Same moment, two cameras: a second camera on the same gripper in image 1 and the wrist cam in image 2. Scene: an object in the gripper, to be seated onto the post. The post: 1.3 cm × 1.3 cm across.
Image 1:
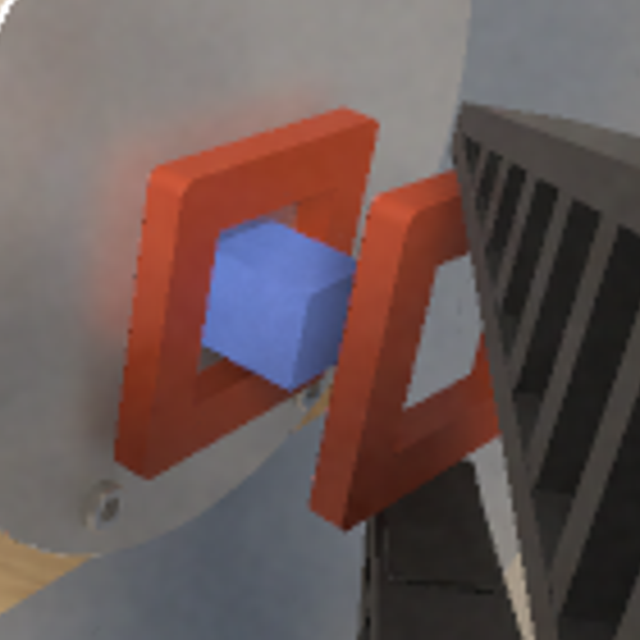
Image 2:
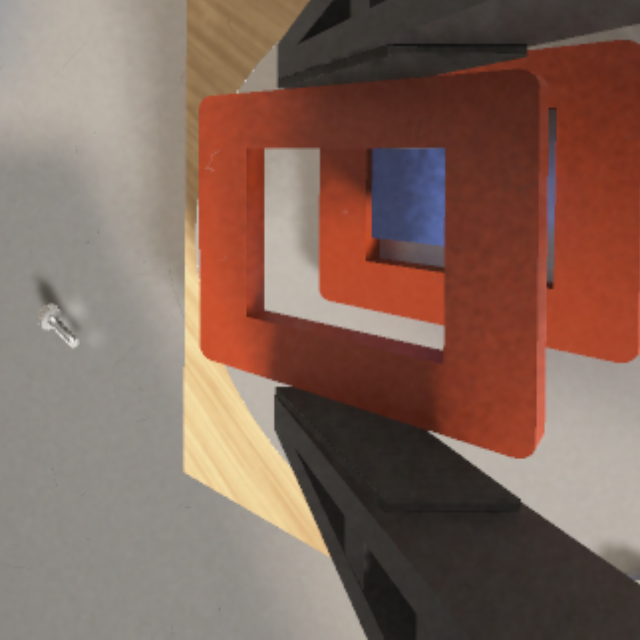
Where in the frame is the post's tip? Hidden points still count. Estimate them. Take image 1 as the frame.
(330, 327)
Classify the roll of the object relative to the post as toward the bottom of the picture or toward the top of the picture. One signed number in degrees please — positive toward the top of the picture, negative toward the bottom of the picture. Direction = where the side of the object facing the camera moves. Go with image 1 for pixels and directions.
0
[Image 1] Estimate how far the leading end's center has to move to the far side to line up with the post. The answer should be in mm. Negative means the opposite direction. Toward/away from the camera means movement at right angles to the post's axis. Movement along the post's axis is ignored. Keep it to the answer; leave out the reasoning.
-1
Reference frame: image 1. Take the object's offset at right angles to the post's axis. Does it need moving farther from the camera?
No.
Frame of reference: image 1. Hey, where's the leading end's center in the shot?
(438, 317)
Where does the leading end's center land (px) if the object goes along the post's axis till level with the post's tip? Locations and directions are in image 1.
(357, 279)
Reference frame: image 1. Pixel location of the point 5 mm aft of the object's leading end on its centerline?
(473, 334)
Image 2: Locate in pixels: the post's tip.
(421, 196)
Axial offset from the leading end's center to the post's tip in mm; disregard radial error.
12 mm
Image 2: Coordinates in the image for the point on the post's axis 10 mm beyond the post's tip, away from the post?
(388, 199)
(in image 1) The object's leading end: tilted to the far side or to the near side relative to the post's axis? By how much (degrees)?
far side, 4 deg
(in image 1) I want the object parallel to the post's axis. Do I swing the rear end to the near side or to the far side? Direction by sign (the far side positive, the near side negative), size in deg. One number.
4
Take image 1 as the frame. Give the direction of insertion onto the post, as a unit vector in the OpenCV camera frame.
[-0.80, -0.41, 0.45]
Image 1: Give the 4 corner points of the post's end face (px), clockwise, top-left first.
(309, 295), (369, 265), (349, 356), (289, 390)
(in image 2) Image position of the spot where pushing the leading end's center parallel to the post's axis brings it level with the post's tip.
(389, 231)
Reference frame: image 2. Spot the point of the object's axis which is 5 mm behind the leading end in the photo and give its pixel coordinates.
(332, 243)
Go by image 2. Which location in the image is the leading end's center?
(349, 238)
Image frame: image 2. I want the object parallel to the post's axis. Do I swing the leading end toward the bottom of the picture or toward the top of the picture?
down
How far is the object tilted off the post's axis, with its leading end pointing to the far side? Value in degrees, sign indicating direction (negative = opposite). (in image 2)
4
